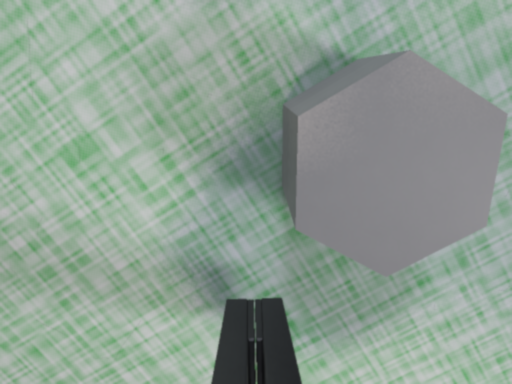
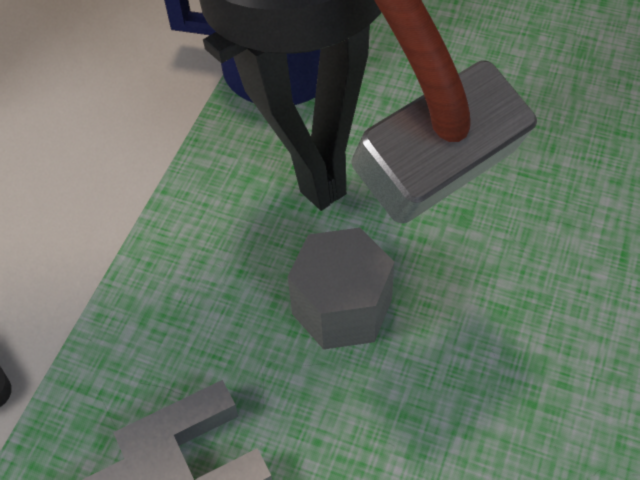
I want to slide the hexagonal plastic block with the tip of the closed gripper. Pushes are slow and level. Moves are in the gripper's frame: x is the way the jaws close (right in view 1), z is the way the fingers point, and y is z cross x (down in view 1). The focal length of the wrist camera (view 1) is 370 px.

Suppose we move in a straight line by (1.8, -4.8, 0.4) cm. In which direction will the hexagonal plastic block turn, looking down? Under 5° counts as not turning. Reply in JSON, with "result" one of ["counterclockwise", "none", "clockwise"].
{"result": "clockwise"}

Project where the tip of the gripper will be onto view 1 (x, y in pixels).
(317, 170)

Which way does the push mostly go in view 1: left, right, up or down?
up

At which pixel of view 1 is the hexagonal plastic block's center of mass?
(371, 157)
